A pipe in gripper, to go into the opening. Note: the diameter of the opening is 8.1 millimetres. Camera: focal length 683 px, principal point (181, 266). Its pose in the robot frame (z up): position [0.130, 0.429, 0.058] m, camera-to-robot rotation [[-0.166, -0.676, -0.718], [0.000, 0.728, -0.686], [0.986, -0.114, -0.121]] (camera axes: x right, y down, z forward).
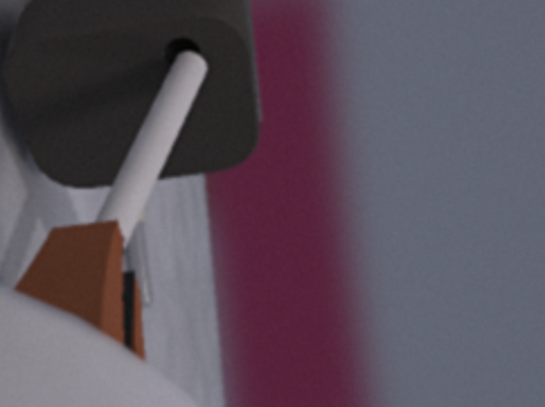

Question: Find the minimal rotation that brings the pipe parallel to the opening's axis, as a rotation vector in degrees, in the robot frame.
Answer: [20, 0, -6]
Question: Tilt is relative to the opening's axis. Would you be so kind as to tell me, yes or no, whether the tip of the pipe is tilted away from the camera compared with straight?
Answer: No
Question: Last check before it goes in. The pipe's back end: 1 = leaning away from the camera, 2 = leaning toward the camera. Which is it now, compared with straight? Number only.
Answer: 1
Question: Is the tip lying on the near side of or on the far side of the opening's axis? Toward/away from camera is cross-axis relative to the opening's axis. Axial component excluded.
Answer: Far side
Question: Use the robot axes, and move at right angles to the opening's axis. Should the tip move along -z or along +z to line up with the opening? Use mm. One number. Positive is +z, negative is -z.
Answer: -1.6
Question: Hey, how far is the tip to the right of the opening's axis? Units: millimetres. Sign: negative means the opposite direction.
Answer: 1.9
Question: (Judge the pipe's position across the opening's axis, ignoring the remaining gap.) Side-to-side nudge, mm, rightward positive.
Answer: -1.9 mm
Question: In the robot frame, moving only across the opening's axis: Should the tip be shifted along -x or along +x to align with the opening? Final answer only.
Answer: +x
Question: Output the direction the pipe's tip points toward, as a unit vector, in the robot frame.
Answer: [0.11, -0.94, 0.34]
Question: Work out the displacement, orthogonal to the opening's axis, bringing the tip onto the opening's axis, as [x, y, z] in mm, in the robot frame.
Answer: [2.1, 0.0, -1.6]
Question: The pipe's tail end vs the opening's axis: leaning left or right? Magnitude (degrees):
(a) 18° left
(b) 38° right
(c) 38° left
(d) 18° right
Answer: a
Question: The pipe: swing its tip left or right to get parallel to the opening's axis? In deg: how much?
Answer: Left, 18°
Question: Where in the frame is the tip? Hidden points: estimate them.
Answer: (191, 65)
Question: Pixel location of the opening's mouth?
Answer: (182, 54)
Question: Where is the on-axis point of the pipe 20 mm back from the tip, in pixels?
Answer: (160, 128)
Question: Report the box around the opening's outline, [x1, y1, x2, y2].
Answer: [163, 37, 200, 71]
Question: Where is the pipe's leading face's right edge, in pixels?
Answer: (206, 68)
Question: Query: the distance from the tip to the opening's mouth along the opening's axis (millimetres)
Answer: 1.4 mm
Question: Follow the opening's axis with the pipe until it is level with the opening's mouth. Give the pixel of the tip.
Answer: (191, 62)
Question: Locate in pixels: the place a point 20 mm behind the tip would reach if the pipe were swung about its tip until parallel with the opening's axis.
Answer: (192, 118)
